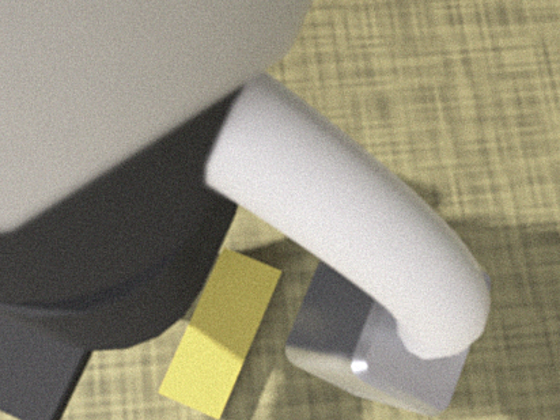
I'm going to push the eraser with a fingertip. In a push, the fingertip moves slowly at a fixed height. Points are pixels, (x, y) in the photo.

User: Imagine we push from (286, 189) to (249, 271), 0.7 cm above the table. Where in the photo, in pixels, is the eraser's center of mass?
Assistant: (221, 333)

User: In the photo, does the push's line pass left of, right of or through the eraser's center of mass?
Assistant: Through it

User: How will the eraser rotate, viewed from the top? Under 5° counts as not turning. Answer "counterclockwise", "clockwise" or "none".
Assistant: none
